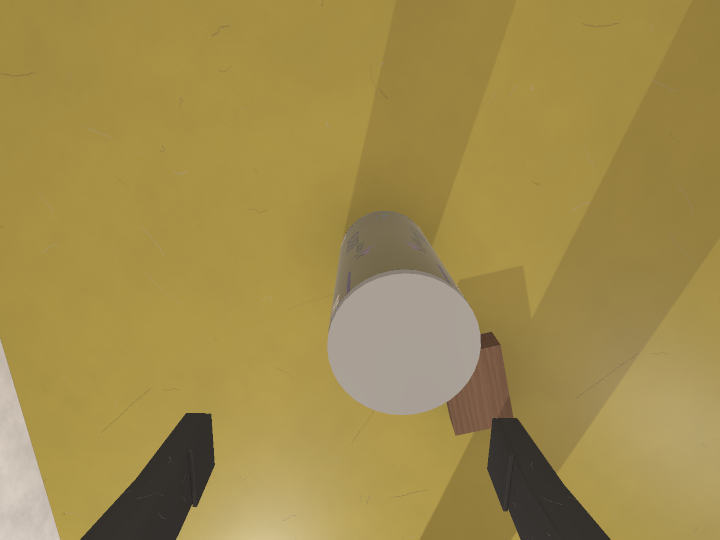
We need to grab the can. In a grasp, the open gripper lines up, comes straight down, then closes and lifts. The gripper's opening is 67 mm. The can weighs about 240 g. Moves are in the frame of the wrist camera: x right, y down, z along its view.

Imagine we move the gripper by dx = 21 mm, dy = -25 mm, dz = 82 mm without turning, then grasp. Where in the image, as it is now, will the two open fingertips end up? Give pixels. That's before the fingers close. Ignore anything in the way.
(324, 310) and (488, 313)

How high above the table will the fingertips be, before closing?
101 mm

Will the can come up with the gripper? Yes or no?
Yes

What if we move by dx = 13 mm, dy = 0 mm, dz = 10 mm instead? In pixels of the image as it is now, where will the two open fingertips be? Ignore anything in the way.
(275, 425) and (528, 429)
